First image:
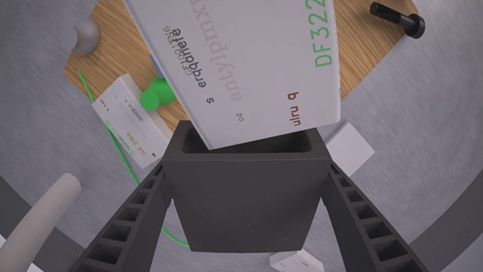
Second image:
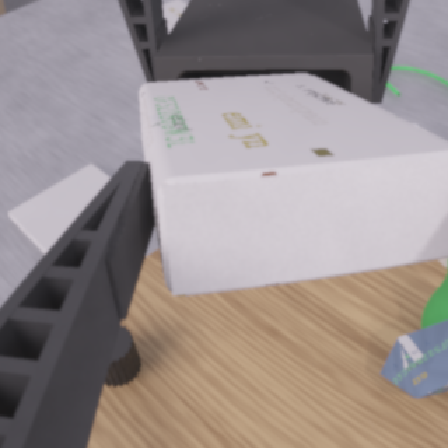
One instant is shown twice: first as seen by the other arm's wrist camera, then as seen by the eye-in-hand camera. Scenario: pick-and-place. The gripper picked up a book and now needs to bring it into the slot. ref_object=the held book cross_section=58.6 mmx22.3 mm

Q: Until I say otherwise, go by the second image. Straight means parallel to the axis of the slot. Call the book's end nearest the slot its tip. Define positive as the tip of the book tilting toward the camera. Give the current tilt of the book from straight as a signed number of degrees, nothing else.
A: -17

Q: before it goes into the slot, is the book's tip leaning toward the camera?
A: no

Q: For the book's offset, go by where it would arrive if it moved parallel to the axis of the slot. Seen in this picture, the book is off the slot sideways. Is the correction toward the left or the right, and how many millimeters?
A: Toward the right, 12 mm

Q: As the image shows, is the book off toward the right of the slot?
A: No

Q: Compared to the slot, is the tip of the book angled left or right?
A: Left.

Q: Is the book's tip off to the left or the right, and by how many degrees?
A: The left, 13°

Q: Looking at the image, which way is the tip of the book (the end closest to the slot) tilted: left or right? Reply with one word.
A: left

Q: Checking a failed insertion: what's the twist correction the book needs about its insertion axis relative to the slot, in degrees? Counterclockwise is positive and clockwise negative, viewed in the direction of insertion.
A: 2°
